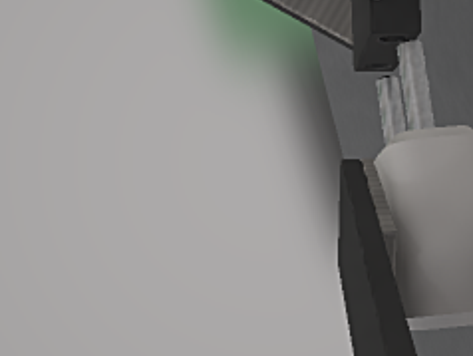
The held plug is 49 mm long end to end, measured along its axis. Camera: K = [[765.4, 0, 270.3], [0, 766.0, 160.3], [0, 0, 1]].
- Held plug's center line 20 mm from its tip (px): (412, 165)
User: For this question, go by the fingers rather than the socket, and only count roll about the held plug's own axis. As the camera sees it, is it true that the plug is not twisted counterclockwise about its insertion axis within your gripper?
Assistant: Yes
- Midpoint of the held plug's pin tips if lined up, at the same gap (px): (384, 61)
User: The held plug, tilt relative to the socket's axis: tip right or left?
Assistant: Left
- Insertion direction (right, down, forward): [-0.02, -0.99, 0.12]
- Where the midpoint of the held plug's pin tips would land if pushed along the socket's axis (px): (396, 54)
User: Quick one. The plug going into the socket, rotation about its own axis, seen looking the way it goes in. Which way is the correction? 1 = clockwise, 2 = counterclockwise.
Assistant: 2
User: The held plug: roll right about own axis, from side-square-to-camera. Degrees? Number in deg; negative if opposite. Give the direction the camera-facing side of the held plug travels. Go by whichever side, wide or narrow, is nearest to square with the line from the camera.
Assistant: 15
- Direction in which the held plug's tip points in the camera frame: [-0.10, -0.97, 0.21]
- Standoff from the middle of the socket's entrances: 1.3 mm
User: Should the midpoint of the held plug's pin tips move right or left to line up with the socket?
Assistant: Left
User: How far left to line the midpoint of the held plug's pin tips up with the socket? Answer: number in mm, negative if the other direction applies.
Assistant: 2.3
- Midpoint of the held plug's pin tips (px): (397, 61)
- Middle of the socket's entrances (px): (384, 54)
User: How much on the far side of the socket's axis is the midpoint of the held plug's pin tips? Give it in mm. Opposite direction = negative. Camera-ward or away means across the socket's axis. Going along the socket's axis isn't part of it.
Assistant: 0.9
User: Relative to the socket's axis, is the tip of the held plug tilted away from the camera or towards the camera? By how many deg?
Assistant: 4° away
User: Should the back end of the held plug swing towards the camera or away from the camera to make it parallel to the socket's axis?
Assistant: Away
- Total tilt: 7°
